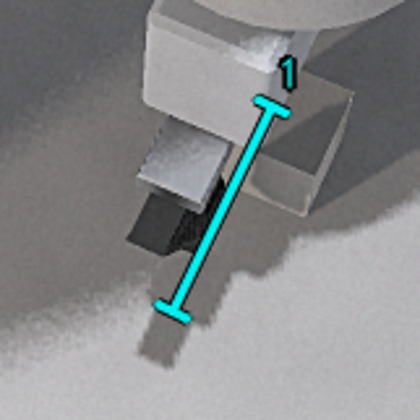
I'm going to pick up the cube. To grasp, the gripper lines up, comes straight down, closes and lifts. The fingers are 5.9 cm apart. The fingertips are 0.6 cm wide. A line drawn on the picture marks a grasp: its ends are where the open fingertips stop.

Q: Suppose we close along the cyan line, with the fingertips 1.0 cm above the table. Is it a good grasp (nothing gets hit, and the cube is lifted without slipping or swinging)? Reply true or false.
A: false
